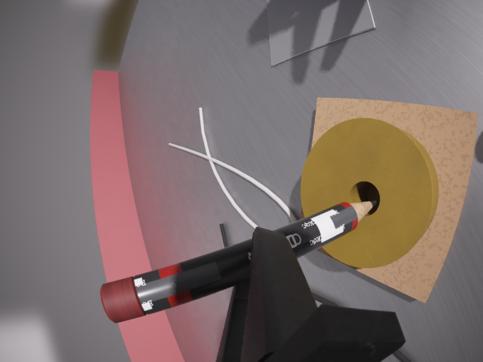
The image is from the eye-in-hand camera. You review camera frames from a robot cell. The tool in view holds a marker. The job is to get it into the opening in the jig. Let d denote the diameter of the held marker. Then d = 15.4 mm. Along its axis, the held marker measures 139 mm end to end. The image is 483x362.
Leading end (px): [375, 201]
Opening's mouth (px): [364, 198]
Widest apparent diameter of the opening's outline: 35 px
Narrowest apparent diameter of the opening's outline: 31 px
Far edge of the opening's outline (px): [349, 203]
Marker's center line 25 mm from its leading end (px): [347, 216]
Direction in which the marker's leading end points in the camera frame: [0.90, -0.24, 0.37]
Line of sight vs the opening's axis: 25.3°
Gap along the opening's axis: 0 mm
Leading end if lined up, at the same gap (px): [363, 198]
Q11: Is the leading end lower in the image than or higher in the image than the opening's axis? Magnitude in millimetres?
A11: 4 mm lower
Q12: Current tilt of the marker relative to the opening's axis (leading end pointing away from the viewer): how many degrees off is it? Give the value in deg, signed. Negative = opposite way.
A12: -17.0
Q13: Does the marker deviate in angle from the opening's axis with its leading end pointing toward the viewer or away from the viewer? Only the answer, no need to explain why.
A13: Toward
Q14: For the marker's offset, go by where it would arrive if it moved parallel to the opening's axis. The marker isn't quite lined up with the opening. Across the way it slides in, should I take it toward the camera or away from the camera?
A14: away
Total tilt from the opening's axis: 18.2°
